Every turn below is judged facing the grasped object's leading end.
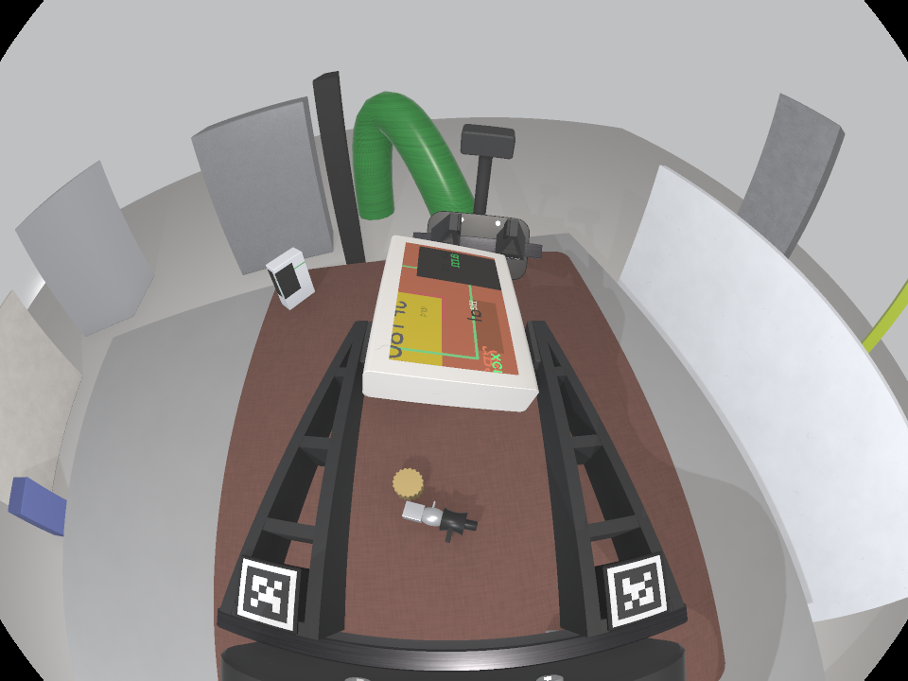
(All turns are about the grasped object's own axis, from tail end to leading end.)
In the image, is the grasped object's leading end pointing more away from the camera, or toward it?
Away
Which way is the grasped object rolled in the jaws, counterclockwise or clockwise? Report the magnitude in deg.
13° counterclockwise
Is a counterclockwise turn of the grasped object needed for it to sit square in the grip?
No
